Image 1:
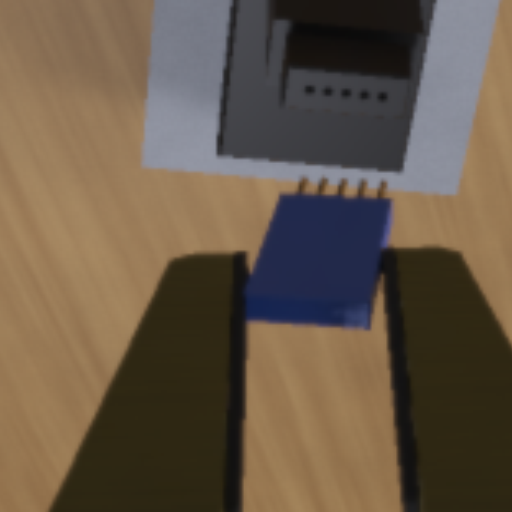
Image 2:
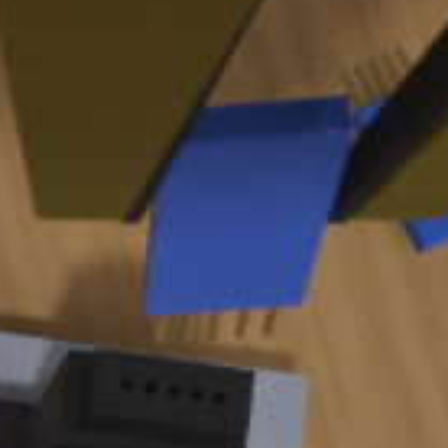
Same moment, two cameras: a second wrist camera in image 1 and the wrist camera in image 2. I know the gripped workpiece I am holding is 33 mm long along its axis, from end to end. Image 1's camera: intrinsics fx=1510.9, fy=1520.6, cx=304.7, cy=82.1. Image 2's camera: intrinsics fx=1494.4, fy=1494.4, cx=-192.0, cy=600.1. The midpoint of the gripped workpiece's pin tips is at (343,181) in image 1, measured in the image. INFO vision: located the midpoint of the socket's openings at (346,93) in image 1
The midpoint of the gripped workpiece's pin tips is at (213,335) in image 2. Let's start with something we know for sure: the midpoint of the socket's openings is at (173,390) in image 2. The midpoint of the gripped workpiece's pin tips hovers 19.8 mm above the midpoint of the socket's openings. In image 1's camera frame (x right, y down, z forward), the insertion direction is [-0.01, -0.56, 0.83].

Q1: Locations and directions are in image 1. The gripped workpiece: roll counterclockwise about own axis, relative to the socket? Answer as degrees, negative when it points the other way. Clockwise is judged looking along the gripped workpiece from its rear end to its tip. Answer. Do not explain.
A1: +8

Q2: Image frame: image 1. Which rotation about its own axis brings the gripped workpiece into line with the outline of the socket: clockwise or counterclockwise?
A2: Clockwise

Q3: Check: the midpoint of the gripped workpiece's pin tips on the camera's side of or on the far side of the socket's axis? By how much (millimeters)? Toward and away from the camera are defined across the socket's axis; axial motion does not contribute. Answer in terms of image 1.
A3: Camera's side, 0.1 mm

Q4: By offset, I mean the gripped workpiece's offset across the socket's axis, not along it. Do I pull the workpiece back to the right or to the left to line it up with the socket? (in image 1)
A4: right

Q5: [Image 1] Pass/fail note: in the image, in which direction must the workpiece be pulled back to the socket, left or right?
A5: Right

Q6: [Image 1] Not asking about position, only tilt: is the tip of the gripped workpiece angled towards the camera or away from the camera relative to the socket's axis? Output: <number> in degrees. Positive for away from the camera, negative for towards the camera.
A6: +13

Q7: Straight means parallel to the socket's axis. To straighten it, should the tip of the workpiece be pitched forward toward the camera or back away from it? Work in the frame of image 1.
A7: The tip should be pitched forward toward the camera.

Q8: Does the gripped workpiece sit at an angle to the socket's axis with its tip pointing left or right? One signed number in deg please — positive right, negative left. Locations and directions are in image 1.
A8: +8

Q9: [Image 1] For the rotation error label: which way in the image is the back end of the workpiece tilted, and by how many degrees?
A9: Left, 8°

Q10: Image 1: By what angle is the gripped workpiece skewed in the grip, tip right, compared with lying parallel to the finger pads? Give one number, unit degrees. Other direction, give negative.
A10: +9
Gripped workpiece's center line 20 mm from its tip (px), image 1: (322,256)
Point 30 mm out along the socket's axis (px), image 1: (353,234)
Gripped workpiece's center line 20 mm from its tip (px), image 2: (236,216)
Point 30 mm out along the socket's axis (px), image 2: (254,302)
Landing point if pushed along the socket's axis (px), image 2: (164,389)
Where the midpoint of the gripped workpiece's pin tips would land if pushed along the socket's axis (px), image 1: (339,93)
